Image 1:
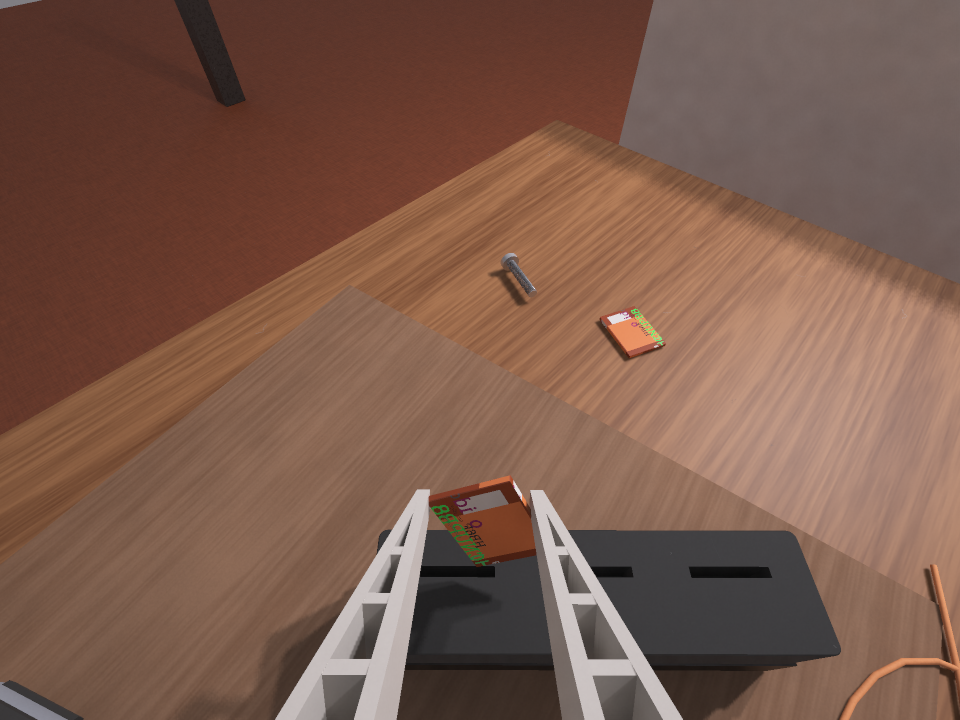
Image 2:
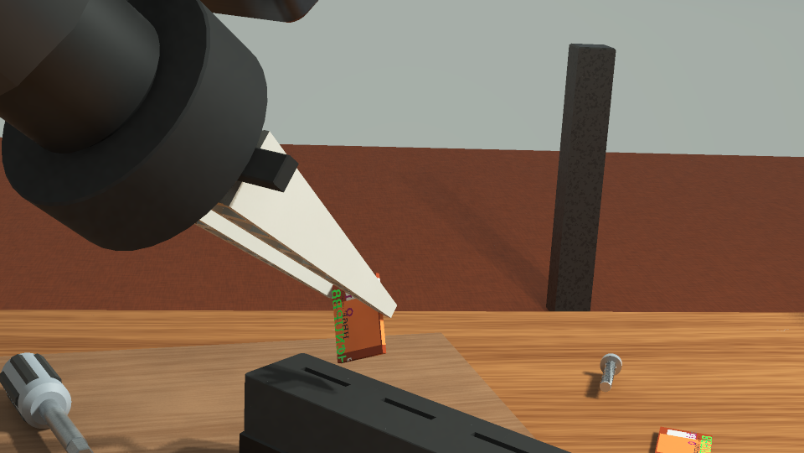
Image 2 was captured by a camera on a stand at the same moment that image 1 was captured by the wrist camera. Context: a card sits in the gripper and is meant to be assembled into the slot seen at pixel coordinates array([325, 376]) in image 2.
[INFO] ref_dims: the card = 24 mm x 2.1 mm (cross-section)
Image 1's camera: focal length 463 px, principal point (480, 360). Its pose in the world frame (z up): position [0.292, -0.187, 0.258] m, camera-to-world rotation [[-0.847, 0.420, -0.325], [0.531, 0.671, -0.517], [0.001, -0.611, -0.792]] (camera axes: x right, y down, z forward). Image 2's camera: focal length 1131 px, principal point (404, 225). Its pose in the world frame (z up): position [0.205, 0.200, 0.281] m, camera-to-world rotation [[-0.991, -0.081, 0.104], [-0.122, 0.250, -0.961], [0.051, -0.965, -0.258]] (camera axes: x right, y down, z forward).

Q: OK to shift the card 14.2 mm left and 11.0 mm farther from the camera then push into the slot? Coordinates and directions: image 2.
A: No. Swing the card's top 7° right and 30° closer to the camera, pivoting on its lower end. Then make that move, and guide it straight in.
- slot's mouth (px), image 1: (454, 571)
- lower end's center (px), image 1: (514, 556)
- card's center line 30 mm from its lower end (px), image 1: (470, 493)
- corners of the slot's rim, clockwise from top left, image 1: (414, 565), (494, 566), (494, 577), (413, 577)
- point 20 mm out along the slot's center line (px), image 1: (451, 553)
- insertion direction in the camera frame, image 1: [0.00, 0.61, 0.79]
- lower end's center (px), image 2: (361, 358)
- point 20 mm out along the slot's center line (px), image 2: (326, 330)
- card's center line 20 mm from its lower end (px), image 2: (357, 308)
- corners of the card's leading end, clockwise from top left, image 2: (337, 363), (382, 353), (386, 353), (341, 363)
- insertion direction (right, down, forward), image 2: [-0.05, 0.96, 0.26]
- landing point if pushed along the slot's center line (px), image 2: (360, 388)
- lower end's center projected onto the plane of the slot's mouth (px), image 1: (511, 567)
